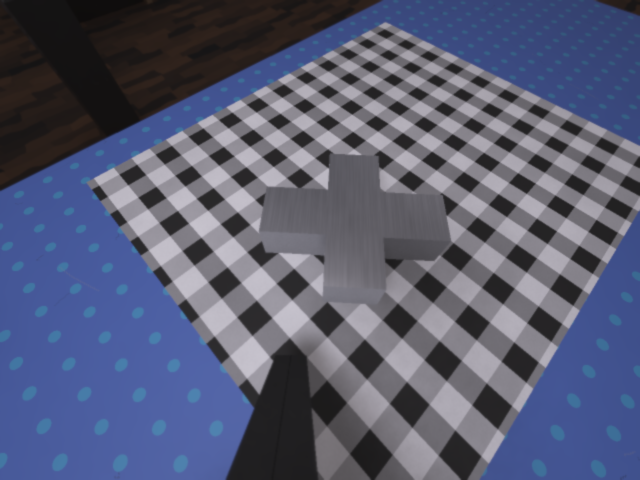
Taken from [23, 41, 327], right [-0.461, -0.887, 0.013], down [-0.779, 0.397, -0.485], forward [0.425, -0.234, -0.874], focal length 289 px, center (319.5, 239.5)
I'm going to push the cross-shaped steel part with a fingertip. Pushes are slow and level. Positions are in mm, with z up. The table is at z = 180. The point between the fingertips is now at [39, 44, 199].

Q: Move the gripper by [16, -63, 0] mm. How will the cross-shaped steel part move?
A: It slides, and turns counterclockwise by about 20° (seen from above).

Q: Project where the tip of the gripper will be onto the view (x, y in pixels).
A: [396, 268]
